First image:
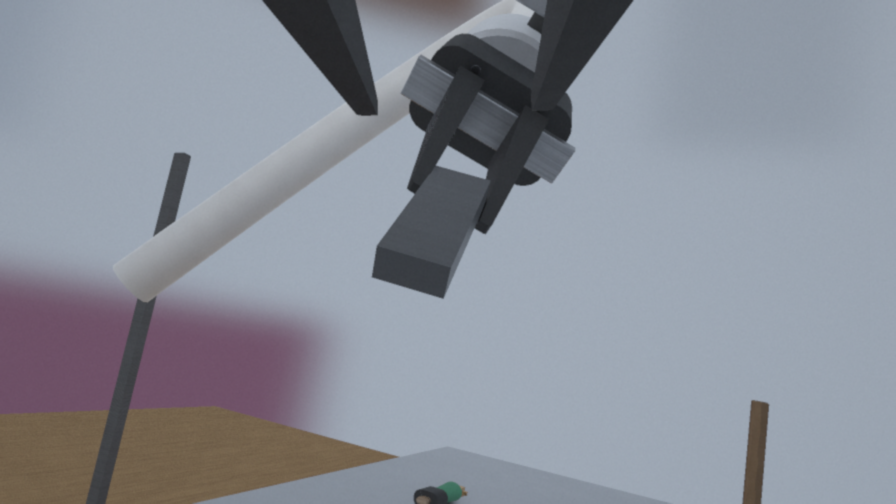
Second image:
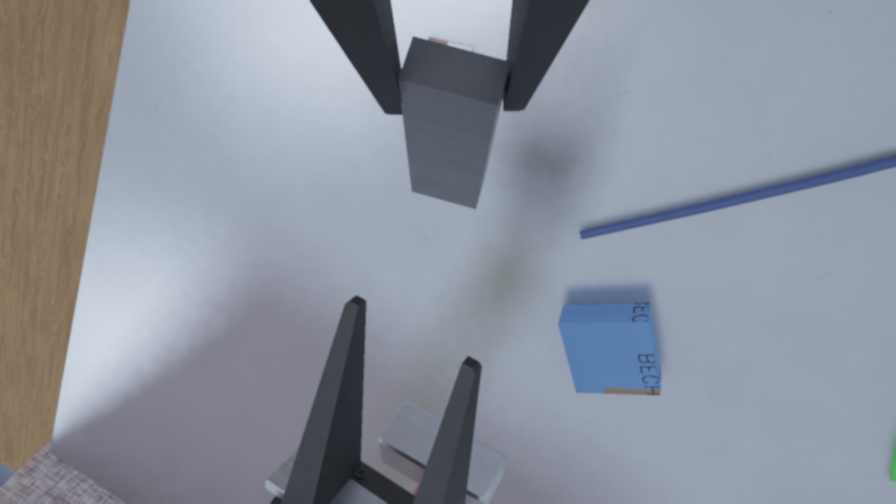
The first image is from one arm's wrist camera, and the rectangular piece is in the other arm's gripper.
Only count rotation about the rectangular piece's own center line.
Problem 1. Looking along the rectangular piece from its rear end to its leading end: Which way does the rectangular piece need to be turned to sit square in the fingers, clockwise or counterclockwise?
counterclockwise
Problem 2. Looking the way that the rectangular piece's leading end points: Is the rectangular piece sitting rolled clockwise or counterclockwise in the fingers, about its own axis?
clockwise
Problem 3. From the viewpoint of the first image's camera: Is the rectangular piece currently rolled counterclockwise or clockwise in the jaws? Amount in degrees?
17.1 degrees counterclockwise
